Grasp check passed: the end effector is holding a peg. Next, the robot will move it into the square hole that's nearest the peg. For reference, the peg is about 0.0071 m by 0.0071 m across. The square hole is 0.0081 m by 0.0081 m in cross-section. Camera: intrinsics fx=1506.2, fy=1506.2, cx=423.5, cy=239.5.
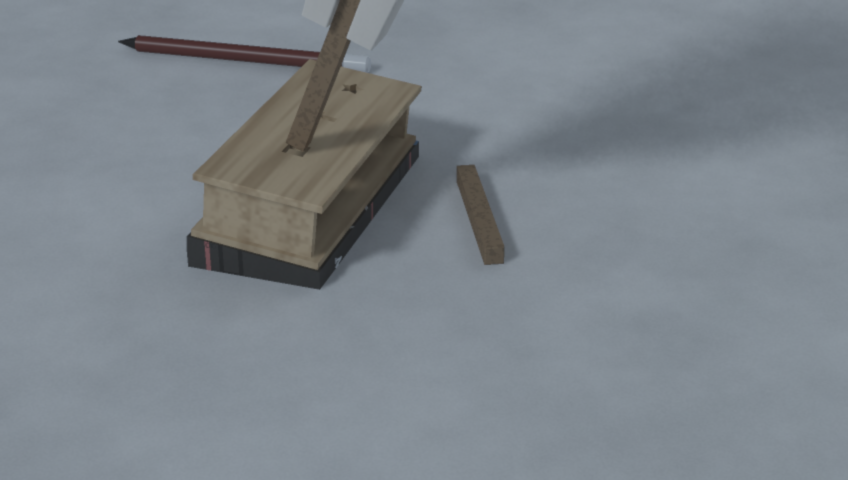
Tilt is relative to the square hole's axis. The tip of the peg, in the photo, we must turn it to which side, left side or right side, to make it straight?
right
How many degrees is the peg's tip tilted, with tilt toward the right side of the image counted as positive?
-14°
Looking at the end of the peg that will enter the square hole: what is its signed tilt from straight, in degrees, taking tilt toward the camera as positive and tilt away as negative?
-7°
